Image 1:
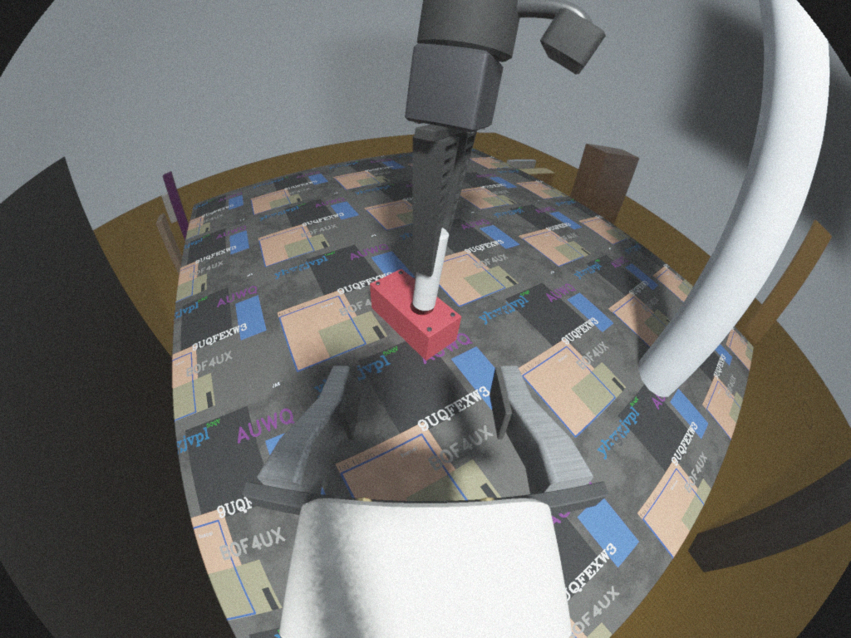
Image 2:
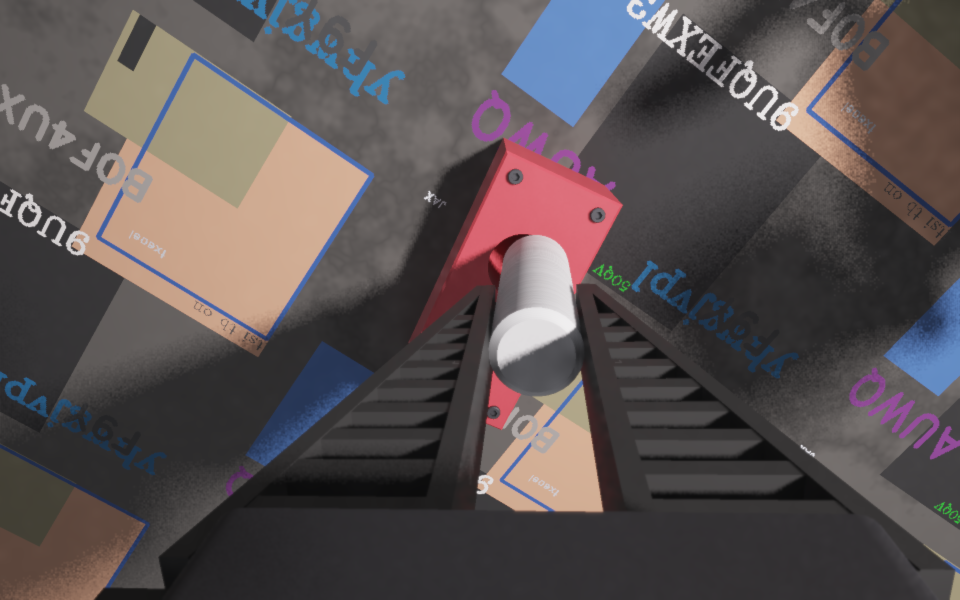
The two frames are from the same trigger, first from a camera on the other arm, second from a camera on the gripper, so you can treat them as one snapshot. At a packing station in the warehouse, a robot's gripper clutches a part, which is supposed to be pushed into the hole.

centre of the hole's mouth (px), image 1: (421, 306)
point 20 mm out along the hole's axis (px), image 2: (526, 289)
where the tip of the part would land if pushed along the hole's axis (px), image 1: (423, 309)
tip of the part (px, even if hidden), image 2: (535, 265)
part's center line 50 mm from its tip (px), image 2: (536, 323)
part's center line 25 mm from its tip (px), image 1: (427, 280)
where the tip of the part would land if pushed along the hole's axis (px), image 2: (533, 259)
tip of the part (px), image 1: (423, 304)
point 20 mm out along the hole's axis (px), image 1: (423, 289)

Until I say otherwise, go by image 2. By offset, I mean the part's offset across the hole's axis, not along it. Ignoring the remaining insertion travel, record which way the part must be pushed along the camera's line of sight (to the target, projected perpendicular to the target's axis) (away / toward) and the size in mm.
Away, 1.8 mm

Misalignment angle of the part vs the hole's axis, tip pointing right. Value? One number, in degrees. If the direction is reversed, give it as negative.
+3

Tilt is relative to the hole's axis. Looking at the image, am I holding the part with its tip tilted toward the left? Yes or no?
No

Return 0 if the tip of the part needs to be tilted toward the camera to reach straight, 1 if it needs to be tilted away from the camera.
0

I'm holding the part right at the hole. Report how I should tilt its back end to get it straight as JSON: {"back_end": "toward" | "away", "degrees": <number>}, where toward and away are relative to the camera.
{"back_end": "away", "degrees": 3}

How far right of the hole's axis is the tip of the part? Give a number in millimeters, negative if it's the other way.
+3.8

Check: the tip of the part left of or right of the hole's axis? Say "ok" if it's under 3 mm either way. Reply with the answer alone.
right
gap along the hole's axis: 6.6 mm
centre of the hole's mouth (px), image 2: (522, 267)

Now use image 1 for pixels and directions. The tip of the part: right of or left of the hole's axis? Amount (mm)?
right, 1.3 mm

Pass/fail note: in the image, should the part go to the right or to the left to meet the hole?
To the left
